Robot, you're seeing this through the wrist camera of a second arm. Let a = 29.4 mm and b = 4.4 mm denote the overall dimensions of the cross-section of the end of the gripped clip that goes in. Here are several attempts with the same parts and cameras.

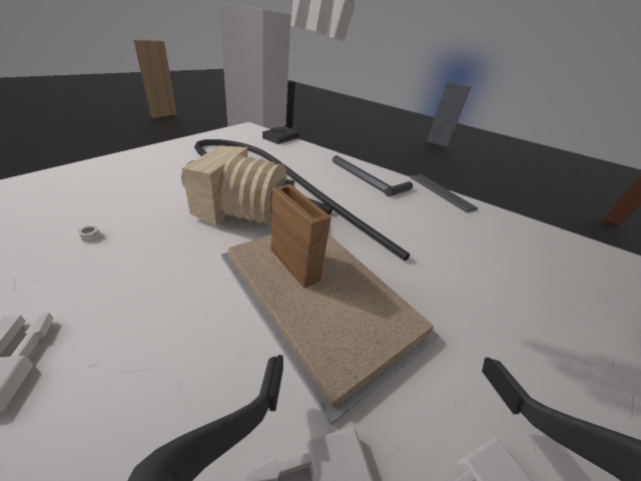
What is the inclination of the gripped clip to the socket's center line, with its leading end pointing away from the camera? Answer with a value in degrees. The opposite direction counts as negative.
-1
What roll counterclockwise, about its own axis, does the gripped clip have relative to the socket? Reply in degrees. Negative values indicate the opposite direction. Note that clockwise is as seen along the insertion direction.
0
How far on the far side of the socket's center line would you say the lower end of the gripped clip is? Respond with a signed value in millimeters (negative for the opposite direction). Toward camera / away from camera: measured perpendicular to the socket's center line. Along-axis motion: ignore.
0

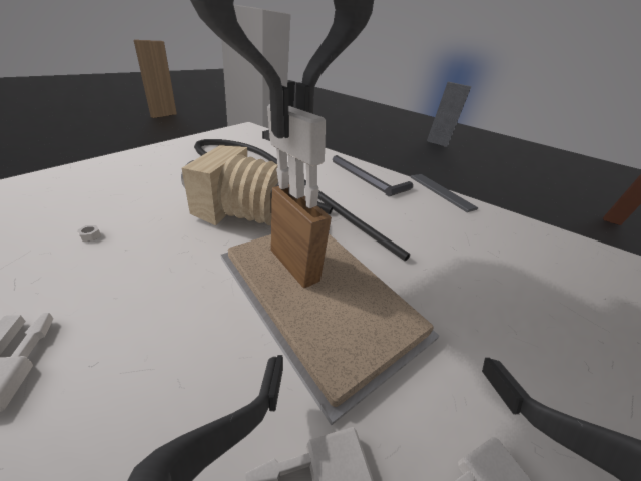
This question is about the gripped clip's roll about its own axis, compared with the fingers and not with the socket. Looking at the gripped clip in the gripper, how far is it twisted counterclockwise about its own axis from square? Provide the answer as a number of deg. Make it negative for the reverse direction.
0
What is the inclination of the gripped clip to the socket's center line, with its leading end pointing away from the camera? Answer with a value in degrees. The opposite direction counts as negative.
-1
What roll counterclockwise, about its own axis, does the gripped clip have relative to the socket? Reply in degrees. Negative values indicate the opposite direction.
+2
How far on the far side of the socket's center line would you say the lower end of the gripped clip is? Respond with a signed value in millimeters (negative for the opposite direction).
+3

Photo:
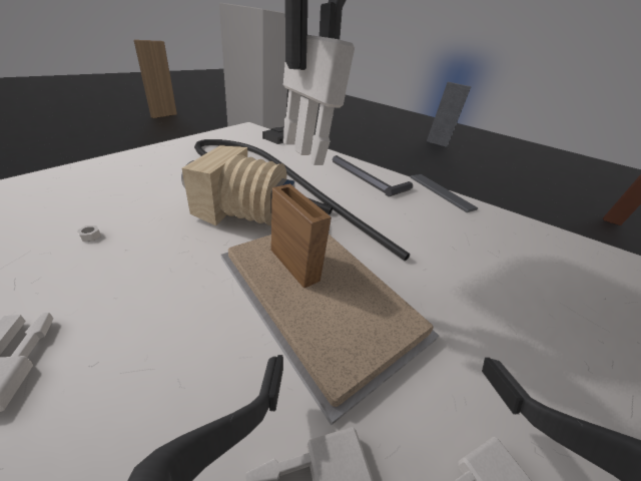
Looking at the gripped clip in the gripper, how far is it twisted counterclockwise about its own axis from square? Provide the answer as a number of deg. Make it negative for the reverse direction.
0
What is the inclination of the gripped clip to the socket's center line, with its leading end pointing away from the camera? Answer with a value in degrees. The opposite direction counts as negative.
-3
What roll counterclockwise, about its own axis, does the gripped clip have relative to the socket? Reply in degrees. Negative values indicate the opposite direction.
-5
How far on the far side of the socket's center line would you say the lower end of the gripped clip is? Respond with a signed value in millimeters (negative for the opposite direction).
-7

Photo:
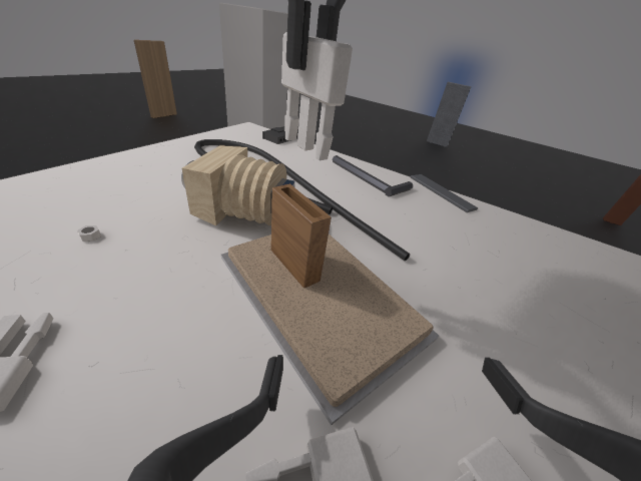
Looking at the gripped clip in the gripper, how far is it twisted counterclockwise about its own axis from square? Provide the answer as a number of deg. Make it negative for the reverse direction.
0
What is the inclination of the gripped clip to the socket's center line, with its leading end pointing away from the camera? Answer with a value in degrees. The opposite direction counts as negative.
0
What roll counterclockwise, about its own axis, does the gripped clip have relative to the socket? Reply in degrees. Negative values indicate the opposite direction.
0
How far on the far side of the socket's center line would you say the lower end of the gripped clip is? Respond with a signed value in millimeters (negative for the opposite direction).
0

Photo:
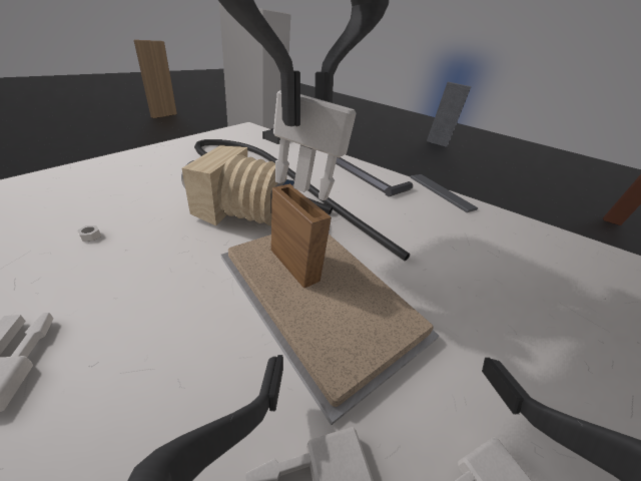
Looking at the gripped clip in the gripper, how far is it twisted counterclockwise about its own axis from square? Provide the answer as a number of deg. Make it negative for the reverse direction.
+27
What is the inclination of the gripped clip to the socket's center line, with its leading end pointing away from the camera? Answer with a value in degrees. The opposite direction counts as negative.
-4
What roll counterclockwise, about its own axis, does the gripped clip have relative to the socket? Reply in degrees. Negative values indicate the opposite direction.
+27
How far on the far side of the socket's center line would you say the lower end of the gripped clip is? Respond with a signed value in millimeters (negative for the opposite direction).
0

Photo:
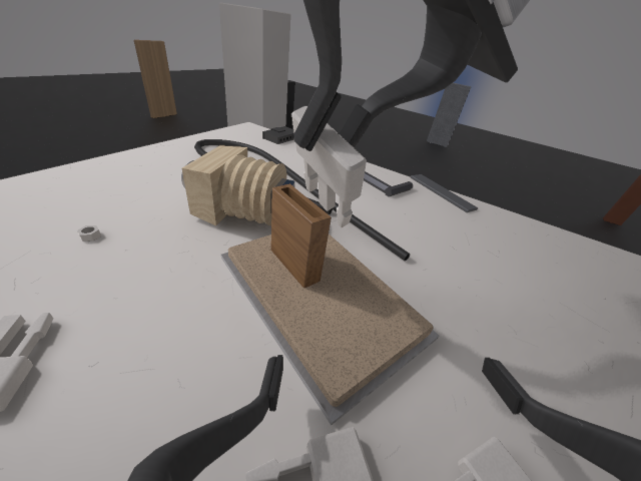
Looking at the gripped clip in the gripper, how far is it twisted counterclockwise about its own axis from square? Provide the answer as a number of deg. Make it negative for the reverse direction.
+7
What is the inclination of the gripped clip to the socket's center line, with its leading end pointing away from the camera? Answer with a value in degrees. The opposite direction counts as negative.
+24
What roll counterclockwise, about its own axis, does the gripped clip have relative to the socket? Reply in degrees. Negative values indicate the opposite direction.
0
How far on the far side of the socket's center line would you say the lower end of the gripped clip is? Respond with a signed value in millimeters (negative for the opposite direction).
-11
